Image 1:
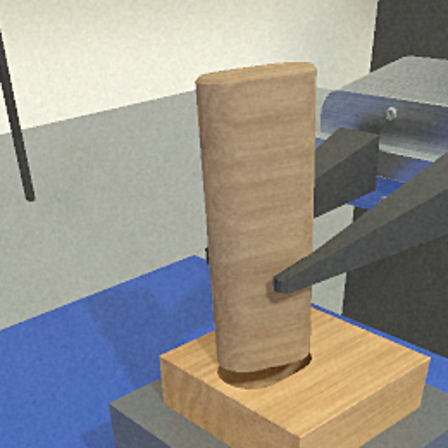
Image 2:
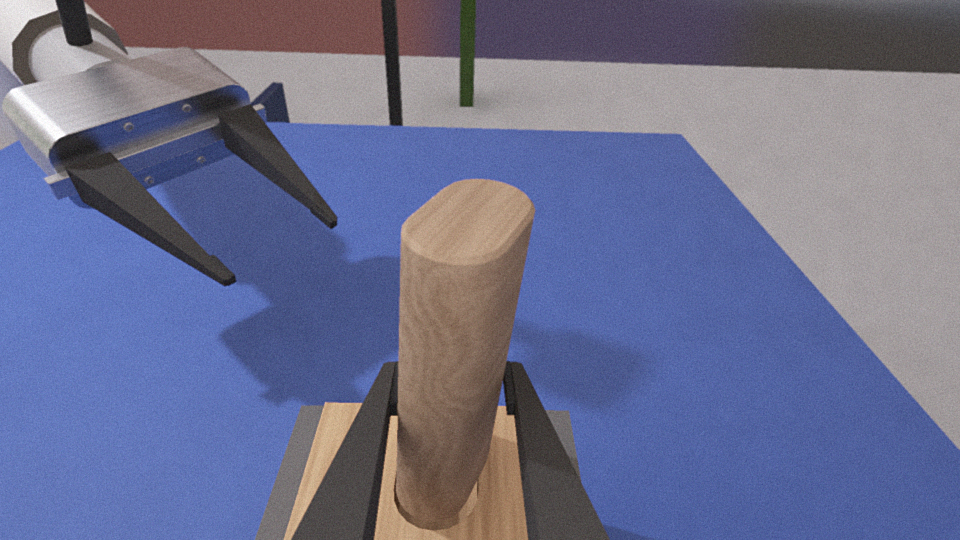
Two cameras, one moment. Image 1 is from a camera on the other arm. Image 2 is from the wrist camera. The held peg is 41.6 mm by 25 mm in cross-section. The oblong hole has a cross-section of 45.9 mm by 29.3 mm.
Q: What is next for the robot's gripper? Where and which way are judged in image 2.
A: Swing the held peg's back end 4.1° left, pivoting on its lower end. Turn it 24.1° counterclockwise, as seen from its back end. Move the held peg 2.3 mm left and 1.8 mm farther from the camera. Then slide it straight in.

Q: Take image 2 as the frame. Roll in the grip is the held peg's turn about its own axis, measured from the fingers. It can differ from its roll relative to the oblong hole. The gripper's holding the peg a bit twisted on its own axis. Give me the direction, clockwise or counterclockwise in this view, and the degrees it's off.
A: Clockwise, 25.9°
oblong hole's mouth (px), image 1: (264, 363)
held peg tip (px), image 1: (263, 356)
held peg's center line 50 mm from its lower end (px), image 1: (260, 238)
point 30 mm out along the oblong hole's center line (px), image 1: (266, 297)
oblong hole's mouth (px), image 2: (437, 467)
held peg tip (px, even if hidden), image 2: (444, 468)
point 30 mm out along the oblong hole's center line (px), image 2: (436, 412)
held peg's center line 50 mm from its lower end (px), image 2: (455, 370)
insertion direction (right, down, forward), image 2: [-0.03, 0.81, 0.59]
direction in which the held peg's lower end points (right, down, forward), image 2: [-0.10, 0.81, 0.58]
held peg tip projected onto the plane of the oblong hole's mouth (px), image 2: (444, 471)
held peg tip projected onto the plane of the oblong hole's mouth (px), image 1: (263, 360)

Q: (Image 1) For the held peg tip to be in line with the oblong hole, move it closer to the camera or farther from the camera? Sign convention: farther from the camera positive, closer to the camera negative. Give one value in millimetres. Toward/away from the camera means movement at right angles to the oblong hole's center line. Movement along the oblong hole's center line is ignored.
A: -2.9

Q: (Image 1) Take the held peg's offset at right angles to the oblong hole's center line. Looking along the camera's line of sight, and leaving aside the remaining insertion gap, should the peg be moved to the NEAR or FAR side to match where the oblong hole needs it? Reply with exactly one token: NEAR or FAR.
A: NEAR
